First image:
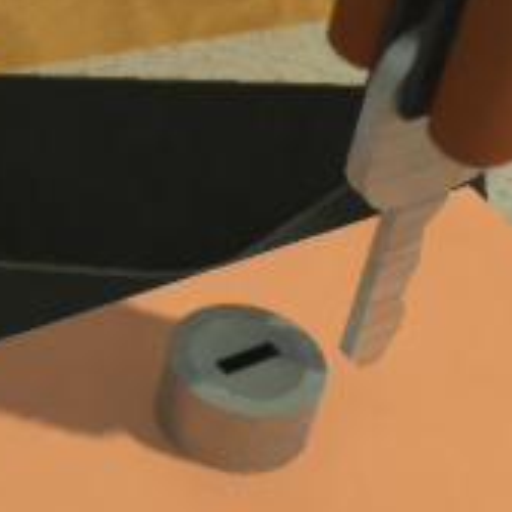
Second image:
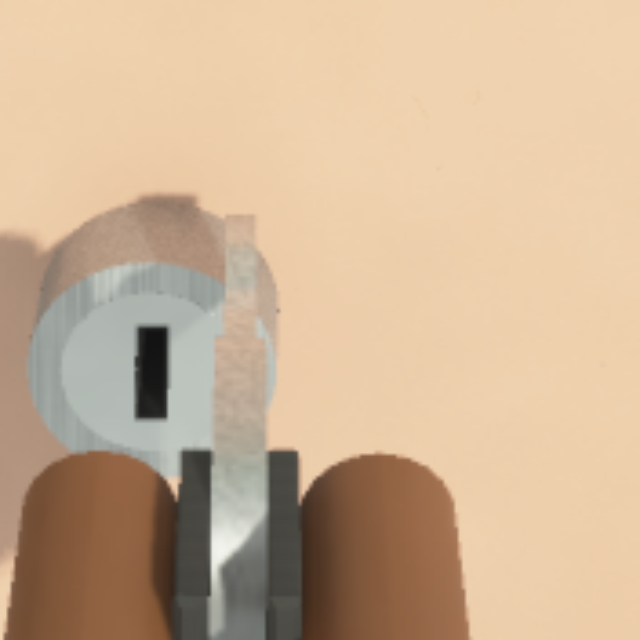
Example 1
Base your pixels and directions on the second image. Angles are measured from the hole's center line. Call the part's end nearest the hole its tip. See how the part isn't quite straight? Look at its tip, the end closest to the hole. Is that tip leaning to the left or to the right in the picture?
Left
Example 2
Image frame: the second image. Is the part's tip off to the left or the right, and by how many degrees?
The left, 2°
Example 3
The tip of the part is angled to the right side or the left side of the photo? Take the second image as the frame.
It is angled to the left side.
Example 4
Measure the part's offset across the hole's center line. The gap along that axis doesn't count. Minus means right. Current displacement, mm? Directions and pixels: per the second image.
-5.9 mm
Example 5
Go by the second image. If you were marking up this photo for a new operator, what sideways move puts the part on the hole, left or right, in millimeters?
Left, 5.9 mm
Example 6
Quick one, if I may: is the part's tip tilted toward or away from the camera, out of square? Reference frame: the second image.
Toward
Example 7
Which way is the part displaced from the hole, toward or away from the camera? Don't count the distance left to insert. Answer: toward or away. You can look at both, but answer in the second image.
toward
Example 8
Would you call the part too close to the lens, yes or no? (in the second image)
Yes
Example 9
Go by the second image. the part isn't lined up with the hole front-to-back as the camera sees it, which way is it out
forward, toward the camera
